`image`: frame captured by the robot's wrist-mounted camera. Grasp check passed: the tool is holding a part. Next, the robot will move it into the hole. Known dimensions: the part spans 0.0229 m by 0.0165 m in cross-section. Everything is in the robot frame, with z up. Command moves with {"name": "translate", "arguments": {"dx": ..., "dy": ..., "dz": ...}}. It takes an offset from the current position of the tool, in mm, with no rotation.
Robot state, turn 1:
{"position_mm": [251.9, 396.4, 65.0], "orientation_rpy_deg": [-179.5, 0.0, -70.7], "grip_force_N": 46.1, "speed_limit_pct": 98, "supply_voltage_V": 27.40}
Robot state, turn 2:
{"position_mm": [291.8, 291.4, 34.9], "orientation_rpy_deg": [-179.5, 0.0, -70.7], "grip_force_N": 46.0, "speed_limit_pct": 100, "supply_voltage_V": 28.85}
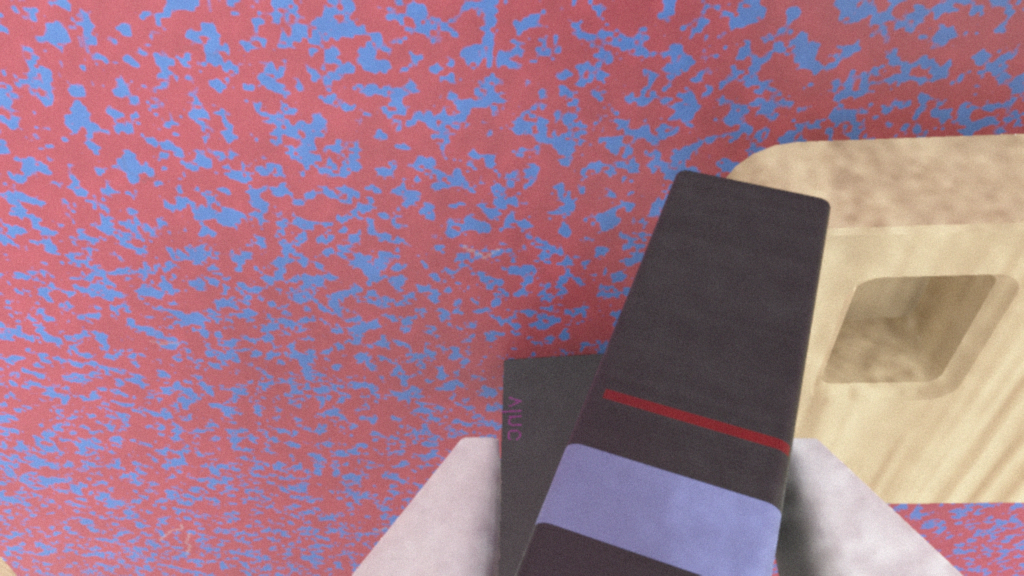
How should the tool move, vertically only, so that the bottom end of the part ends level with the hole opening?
{"name": "translate", "arguments": {"dx": 0.0, "dy": 0.0, "dz": -4.7}}
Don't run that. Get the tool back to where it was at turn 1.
{"name": "translate", "arguments": {"dx": -39.9, "dy": 105.0, "dz": 30.1}}
